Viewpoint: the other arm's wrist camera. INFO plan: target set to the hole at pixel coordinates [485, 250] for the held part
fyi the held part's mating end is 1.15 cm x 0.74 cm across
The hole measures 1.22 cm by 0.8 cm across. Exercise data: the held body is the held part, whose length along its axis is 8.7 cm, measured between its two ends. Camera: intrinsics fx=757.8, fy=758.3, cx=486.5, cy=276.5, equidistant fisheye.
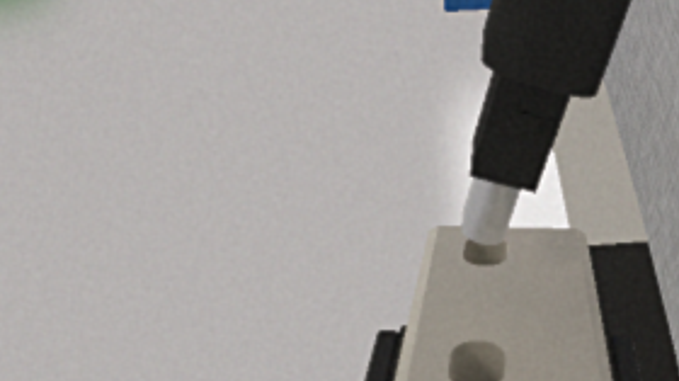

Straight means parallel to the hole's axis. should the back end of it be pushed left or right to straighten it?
left
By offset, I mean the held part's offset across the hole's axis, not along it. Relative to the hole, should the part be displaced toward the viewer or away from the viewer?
Away from the viewer
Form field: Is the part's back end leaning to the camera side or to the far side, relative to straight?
The back end leans 6° to the camera side.
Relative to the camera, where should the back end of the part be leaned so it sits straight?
Away from the camera
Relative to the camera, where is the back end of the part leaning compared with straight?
Toward the camera
